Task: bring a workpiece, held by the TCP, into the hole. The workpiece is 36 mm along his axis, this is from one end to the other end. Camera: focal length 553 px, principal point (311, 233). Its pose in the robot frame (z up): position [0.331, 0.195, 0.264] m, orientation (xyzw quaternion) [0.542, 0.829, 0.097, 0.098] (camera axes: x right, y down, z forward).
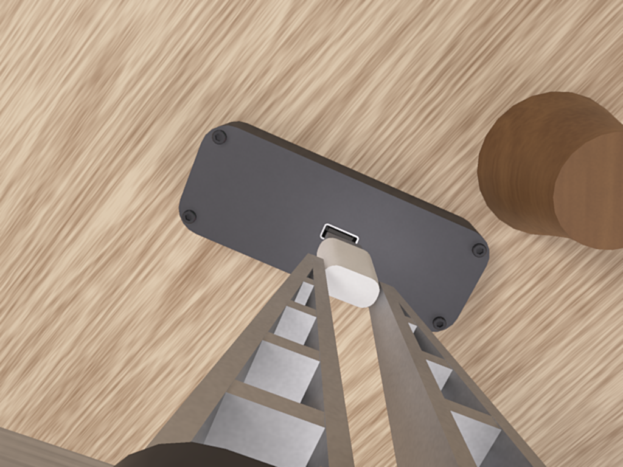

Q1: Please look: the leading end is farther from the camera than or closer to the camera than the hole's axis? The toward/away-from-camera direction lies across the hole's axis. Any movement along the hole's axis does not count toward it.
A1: Closer
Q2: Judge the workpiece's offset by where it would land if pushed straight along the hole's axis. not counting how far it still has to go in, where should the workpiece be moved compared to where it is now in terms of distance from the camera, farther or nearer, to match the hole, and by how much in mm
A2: farther, 5.0 mm
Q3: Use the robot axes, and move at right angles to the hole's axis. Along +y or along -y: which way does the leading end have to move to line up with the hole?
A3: +y
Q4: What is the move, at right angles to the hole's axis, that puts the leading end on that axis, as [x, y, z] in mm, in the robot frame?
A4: [4.9, 1.1, 0.0]
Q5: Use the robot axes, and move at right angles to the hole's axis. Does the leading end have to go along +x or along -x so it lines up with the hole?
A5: +x
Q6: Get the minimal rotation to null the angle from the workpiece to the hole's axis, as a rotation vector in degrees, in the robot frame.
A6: [4, 0, 0]
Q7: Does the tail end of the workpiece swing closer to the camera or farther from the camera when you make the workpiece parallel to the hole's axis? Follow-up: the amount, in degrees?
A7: 1.2° closer
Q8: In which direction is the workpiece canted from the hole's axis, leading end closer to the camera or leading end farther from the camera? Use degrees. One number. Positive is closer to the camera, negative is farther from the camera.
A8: 1.2
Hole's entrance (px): (339, 237)
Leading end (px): (341, 244)
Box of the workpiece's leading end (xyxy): [321, 231, 361, 257]
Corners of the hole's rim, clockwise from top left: (326, 224), (358, 237), (352, 250), (320, 236)
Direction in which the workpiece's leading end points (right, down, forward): [0.00, -0.29, 0.96]
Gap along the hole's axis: 26.0 mm
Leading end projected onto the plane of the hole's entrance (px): (342, 224)
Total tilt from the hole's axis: 3.7°
